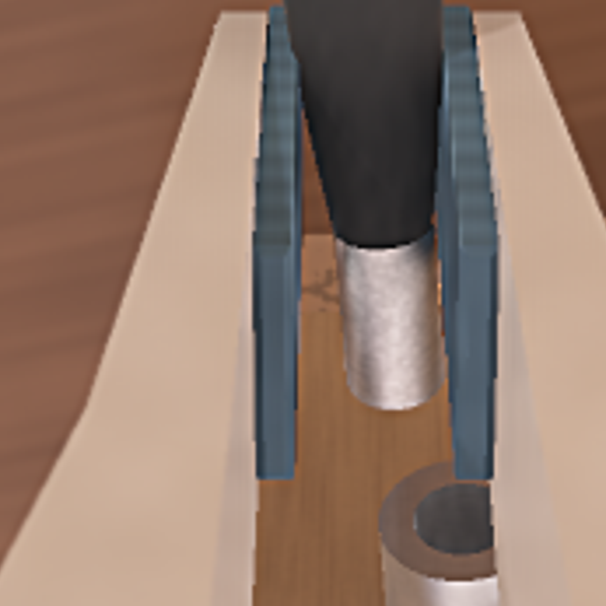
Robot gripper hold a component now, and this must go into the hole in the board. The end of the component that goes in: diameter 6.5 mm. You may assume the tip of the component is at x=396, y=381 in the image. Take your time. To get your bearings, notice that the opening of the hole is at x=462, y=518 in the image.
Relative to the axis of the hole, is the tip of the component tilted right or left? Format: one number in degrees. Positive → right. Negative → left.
0.0
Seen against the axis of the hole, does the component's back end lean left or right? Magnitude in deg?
0.0°
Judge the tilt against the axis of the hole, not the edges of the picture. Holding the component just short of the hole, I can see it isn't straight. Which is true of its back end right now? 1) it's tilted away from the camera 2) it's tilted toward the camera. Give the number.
1
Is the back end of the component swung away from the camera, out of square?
Yes
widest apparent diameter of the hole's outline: 99 px
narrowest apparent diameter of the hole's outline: 71 px
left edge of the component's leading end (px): x=347, y=385
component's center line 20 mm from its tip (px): x=373, y=112
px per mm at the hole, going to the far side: 10.6
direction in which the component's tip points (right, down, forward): [0.08, 0.94, 0.33]
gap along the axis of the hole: 12 mm
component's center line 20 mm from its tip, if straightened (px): x=373, y=127
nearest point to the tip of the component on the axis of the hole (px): x=452, y=382
